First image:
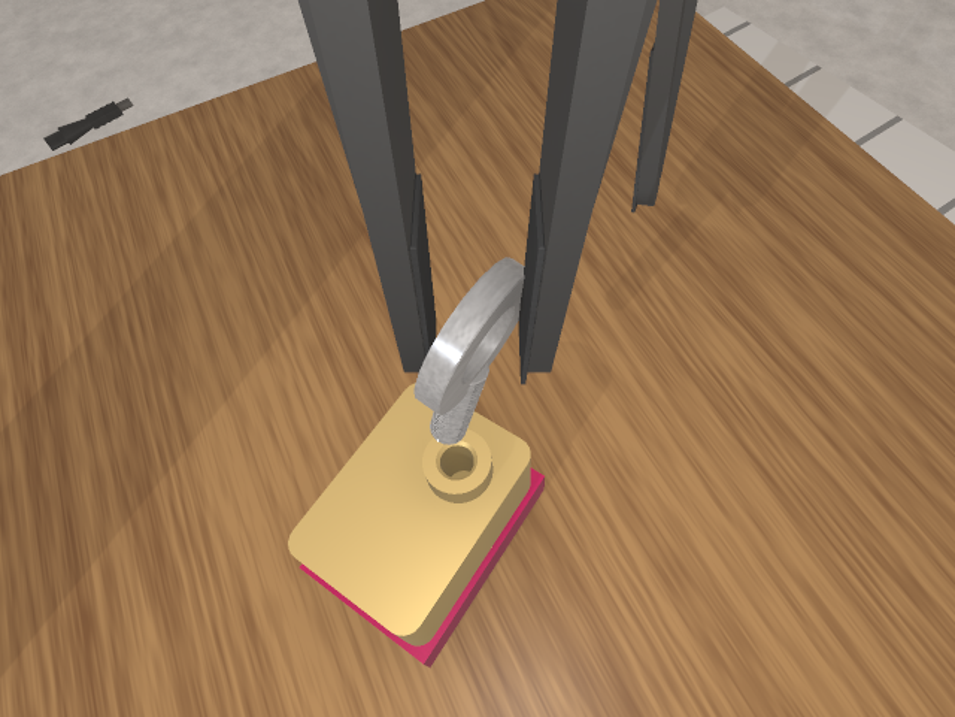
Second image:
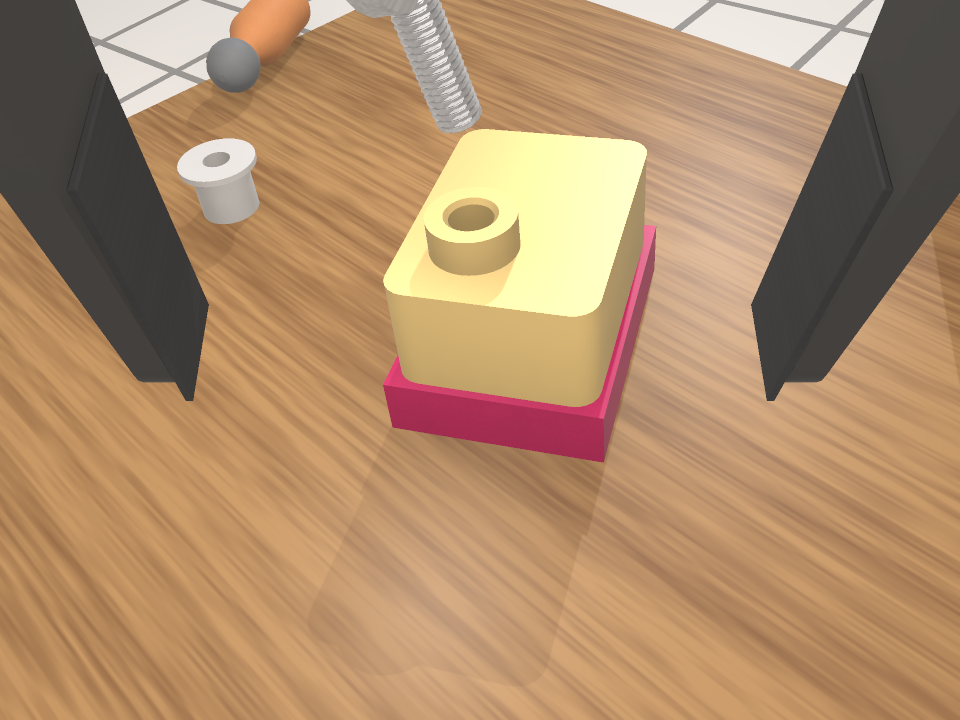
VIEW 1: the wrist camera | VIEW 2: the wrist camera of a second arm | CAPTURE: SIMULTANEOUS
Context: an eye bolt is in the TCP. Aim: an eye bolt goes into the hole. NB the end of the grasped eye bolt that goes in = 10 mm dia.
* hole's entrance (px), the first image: [456, 460]
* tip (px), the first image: [447, 428]
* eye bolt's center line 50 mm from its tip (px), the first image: [480, 325]
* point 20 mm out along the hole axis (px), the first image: [449, 434]
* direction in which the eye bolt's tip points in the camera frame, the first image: [-0.17, 0.51, 0.84]
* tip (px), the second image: [459, 118]
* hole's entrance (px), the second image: [470, 214]
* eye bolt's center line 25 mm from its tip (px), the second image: [416, 11]
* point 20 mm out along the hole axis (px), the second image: [461, 134]
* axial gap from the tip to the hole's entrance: 23.8 mm
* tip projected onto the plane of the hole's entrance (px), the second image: [470, 214]
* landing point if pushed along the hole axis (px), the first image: [456, 460]
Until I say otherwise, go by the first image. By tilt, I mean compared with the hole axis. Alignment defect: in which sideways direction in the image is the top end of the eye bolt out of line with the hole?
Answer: Right
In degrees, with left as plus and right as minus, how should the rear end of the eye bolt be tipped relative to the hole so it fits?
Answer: +14°
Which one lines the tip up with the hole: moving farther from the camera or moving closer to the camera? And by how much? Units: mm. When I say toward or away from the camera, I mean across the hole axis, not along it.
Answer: 0.0 mm
